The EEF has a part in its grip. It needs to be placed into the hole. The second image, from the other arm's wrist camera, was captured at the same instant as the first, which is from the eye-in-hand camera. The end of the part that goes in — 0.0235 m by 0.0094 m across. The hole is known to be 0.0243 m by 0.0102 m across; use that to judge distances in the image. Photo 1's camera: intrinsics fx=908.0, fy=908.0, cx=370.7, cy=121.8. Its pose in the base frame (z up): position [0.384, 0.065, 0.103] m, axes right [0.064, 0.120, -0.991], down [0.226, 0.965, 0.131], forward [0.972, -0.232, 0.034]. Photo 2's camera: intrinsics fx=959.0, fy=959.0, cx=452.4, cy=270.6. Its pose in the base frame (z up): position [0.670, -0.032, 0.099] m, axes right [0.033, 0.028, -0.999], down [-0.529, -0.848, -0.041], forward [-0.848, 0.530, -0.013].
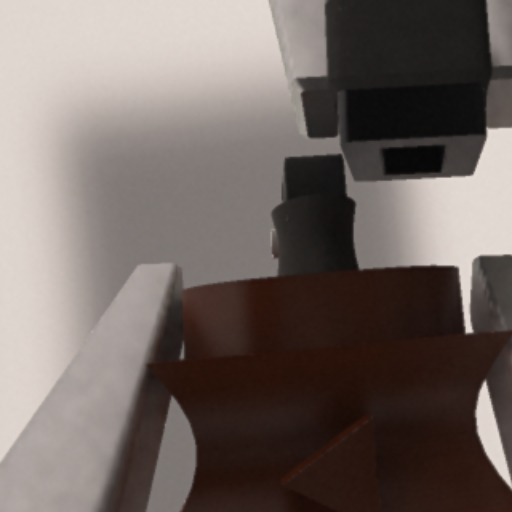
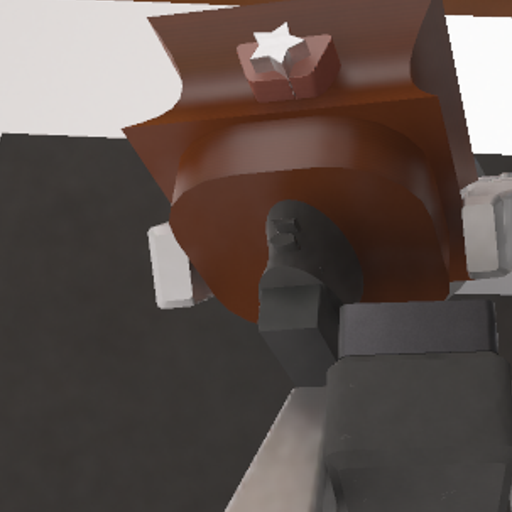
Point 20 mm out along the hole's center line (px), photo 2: [415, 253]
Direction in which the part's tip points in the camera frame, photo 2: [0.00, 0.85, -0.53]
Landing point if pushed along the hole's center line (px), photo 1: [309, 165]

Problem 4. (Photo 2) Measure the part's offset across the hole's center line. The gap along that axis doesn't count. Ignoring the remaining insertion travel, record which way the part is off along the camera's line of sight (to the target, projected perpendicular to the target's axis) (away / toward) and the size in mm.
Away, 2.0 mm

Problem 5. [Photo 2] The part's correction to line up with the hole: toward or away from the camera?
Toward
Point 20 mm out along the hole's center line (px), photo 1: [420, 281]
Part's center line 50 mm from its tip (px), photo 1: [333, 485]

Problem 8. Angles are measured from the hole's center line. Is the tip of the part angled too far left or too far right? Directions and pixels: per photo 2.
Too far left
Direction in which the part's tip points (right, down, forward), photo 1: [-0.09, -0.97, 0.23]
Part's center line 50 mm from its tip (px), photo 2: [329, 119]

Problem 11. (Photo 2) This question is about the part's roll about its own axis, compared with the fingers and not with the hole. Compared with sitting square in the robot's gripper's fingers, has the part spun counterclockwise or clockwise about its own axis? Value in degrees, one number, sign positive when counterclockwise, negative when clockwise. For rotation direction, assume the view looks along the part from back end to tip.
-3.9
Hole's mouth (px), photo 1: [413, 161]
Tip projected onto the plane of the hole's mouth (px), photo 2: [308, 366]

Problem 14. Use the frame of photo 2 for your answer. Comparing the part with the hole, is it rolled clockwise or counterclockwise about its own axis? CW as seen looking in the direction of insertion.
Clockwise
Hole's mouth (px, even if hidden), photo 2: [419, 359]

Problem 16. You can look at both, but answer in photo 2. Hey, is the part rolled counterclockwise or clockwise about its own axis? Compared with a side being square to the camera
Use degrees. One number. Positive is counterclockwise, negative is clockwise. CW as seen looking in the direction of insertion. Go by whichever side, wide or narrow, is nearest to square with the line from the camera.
-17.7
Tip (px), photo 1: [310, 169]
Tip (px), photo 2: [308, 362]
